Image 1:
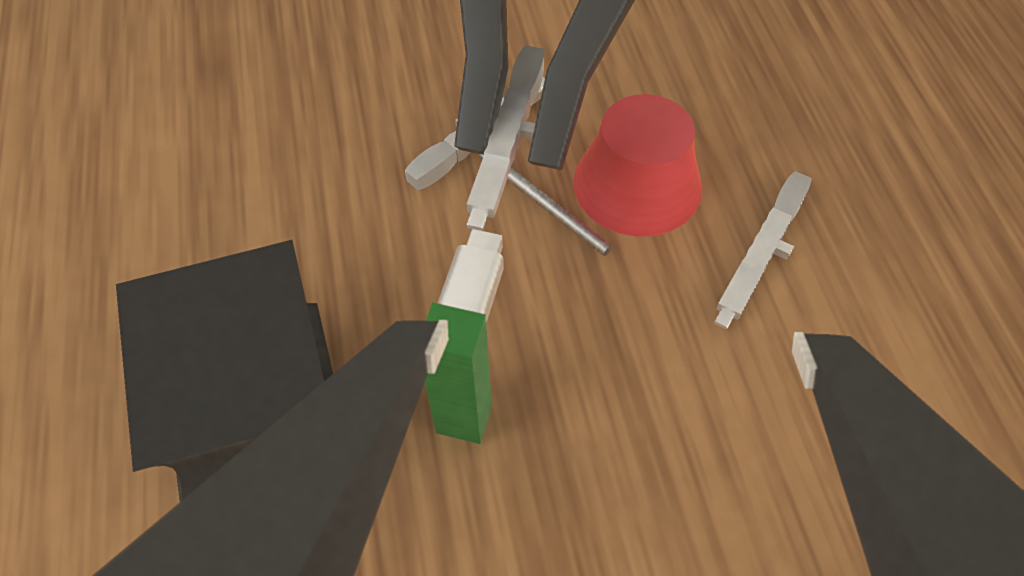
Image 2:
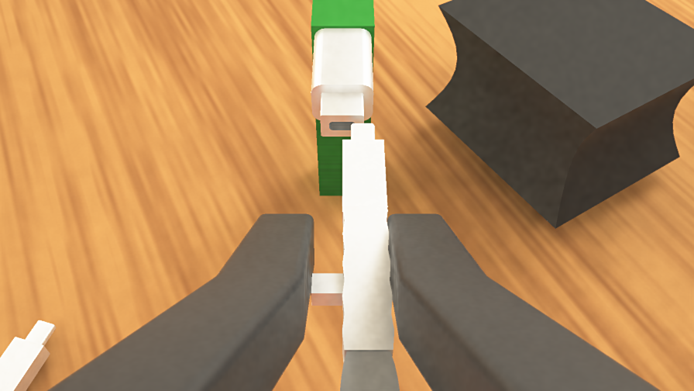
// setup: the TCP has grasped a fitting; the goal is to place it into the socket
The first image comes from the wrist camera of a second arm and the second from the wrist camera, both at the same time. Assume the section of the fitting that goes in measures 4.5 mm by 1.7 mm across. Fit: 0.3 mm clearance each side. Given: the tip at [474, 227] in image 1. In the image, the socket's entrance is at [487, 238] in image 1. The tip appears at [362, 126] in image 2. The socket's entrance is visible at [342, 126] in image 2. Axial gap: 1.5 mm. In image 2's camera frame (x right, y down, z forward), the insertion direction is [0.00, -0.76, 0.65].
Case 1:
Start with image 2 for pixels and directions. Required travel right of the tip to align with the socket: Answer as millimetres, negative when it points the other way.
-4
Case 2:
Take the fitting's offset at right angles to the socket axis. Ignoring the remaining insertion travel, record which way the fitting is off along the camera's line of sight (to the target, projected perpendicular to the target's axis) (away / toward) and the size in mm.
Toward, 1 mm
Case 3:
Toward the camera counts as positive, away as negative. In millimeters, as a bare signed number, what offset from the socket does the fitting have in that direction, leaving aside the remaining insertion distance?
1
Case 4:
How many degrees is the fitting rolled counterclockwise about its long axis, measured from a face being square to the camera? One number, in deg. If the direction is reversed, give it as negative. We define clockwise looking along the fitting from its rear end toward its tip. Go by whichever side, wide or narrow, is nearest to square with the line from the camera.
-2
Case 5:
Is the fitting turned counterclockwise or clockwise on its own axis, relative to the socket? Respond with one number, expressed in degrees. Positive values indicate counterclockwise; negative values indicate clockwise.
0
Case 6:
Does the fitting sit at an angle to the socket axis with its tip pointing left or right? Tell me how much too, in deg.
0 deg
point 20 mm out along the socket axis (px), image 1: [506, 180]
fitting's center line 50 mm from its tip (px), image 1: [521, 93]
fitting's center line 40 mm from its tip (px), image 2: [366, 310]
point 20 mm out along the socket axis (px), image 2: [341, 205]
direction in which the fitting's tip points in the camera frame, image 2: [0.00, -0.76, 0.65]
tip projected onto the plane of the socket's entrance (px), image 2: [362, 121]
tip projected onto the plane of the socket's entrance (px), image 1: [472, 232]
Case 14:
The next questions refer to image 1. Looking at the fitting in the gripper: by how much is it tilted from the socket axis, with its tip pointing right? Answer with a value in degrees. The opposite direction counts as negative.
0
